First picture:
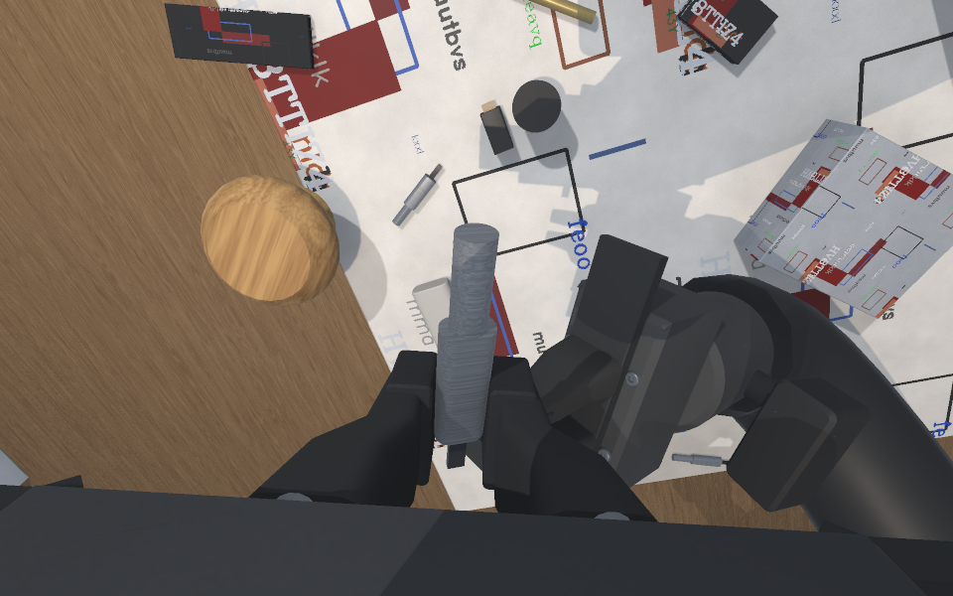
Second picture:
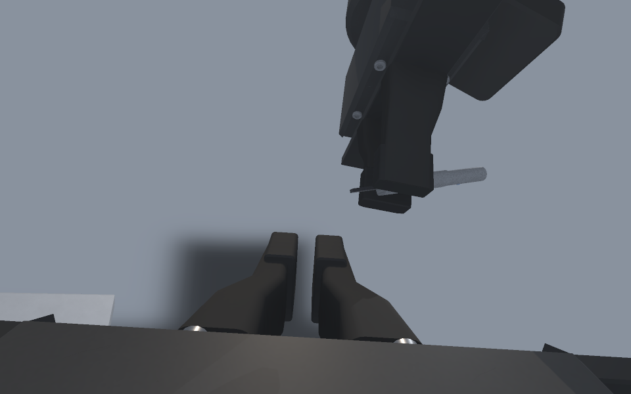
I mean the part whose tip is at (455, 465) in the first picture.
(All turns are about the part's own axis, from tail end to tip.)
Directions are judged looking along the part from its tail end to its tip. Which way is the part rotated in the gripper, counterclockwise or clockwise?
Counterclockwise

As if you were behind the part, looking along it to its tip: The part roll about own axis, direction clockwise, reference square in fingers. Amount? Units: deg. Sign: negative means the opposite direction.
-16

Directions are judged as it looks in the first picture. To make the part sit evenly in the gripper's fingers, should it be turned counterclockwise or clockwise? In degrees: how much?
Clockwise, 16°

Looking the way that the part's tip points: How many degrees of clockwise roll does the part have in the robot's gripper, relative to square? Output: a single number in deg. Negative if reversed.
-16
